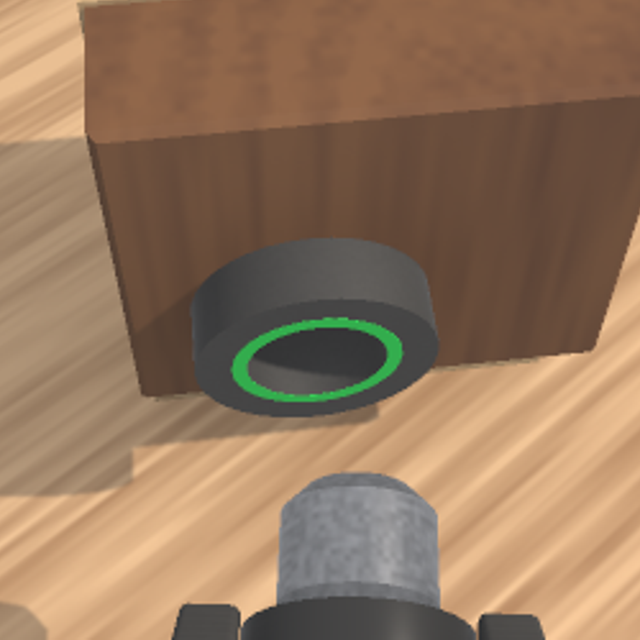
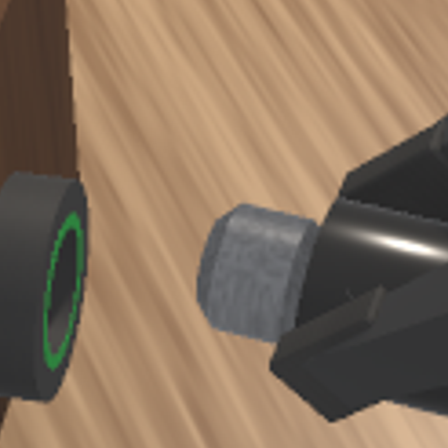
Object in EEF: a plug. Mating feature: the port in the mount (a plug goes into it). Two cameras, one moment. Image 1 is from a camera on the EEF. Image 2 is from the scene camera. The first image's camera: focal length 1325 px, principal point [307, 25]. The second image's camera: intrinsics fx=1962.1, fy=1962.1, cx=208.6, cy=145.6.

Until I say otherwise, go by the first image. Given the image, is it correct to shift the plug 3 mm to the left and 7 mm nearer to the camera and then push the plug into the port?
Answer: No. That move goes the wrong way. Tilt the plug's back end 8° to the right, pivoting on its tip. Move the plug 3 mm to the left and 7 mm further from the camera. Then slide it straight in.
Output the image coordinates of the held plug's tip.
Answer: [358, 494]
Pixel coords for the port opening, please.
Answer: [317, 362]
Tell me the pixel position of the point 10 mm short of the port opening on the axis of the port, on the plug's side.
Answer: [327, 443]
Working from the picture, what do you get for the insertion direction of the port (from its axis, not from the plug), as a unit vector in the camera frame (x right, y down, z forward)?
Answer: [-0.11, -0.75, 0.66]
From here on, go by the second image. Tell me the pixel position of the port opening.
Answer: [63, 291]
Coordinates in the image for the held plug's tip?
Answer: [210, 261]
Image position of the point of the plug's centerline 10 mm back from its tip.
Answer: [287, 280]
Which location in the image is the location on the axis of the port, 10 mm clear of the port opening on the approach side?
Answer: [139, 301]
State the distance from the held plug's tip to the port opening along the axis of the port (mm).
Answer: 19
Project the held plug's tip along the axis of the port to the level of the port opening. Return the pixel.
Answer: [63, 241]
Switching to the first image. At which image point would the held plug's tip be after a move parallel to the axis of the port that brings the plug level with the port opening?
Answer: [336, 331]
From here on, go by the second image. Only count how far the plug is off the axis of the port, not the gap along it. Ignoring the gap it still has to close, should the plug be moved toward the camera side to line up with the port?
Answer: No
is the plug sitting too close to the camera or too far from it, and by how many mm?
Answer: too close to the camera, 4 mm
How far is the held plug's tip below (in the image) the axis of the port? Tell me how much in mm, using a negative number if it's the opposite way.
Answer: -6
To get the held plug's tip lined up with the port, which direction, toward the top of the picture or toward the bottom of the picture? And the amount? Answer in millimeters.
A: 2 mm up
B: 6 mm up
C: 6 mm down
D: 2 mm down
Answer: C
